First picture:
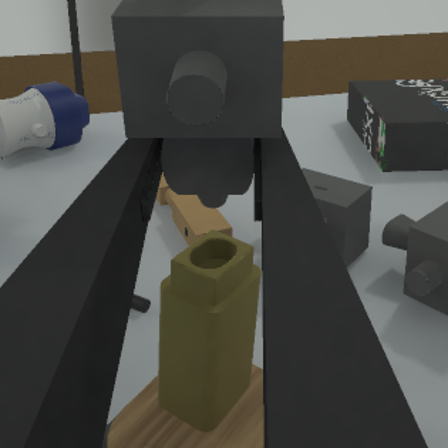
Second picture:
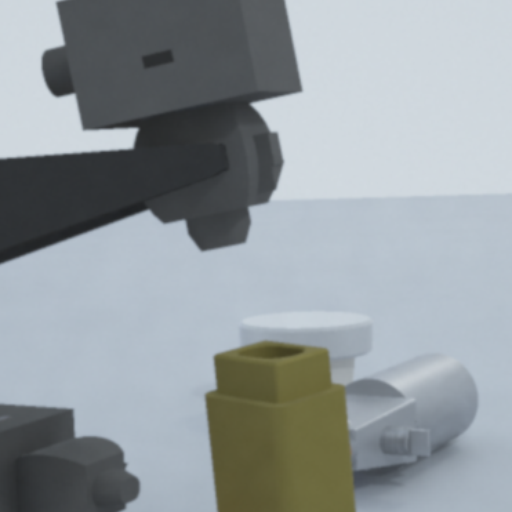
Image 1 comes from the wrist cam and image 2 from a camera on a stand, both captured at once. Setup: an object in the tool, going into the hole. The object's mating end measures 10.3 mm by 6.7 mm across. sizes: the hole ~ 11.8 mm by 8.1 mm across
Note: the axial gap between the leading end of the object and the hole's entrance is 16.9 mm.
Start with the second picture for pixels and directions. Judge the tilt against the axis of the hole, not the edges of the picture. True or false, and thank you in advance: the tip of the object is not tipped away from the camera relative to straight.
True

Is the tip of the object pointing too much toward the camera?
Yes

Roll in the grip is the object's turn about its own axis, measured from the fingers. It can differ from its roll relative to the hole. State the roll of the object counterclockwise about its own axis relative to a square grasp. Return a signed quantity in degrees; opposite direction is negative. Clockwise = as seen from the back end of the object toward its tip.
0

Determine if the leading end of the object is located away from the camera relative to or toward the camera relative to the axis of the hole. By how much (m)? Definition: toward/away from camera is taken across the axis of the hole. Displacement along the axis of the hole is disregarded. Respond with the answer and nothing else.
away, 0.0023 m

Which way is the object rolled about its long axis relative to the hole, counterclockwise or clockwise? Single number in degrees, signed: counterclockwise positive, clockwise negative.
31

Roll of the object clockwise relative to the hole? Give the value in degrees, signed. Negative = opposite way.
-31

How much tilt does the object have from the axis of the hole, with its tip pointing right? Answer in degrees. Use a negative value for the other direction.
6

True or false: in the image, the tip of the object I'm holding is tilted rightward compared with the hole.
True

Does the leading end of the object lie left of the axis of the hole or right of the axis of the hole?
left

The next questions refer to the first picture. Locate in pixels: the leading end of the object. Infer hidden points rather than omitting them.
(214, 196)

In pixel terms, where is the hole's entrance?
(213, 252)

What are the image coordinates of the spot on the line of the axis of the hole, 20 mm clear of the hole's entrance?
(218, 168)

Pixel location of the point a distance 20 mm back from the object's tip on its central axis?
(210, 105)

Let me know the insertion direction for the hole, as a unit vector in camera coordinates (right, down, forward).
[-0.08, 0.94, 0.34]

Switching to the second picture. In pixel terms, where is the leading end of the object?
(223, 247)

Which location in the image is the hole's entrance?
(270, 351)

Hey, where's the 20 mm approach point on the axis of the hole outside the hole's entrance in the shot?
(258, 225)

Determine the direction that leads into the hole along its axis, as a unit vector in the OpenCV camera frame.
[0.10, 0.97, 0.22]

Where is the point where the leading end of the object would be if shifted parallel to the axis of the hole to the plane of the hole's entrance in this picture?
(234, 351)

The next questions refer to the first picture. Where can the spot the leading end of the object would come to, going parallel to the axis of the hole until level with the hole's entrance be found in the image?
(209, 269)

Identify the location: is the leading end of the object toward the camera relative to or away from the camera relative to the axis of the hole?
toward

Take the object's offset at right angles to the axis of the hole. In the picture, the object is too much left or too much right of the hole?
Too much left

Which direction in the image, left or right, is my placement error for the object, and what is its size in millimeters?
Left, 0.6 mm
